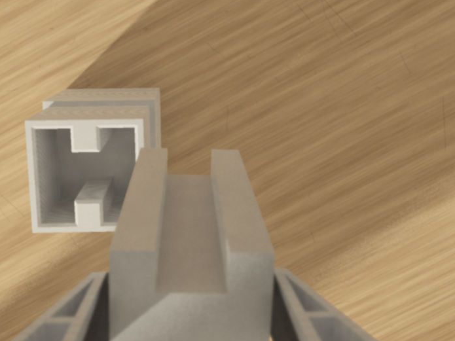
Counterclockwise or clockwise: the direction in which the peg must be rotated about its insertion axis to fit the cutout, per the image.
counterclockwise
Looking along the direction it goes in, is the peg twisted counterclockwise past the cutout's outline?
No.
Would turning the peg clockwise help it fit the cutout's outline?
No.
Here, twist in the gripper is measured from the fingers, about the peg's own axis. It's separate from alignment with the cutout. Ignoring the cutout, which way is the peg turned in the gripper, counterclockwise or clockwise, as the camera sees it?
It's turned clockwise in the gripper.
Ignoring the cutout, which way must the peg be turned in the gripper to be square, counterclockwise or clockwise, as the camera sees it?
It must be turned counterclockwise in the gripper.
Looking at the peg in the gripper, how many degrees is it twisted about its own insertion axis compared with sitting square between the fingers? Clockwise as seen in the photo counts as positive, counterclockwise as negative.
2°
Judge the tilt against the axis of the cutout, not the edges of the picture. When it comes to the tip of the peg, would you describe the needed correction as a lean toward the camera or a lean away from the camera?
Away
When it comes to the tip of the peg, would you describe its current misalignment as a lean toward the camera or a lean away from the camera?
Toward
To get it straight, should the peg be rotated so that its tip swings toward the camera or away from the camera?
Away from the camera
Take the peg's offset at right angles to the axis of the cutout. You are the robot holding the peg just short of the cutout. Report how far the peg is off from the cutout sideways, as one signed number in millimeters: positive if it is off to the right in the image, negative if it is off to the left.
+30.3 mm
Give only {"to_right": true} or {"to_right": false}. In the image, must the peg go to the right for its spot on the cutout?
{"to_right": false}
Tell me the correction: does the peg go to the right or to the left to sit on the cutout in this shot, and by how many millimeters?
To the left, 30.3 millimeters
